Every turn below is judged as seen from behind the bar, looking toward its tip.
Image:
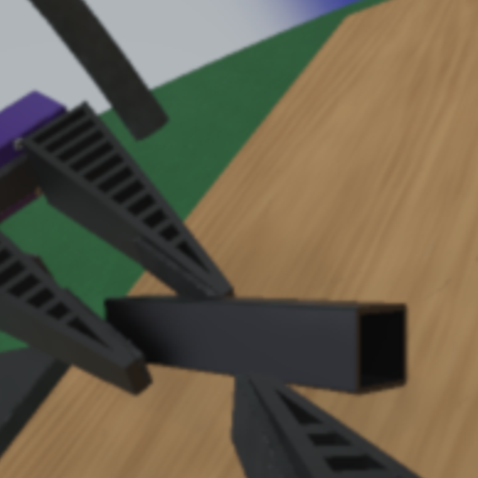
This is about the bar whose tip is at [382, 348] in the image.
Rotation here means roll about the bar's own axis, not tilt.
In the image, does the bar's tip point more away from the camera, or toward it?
Toward
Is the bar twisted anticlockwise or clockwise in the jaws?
Anticlockwise
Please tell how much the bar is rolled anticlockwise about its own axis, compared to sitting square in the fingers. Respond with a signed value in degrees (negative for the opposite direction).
32
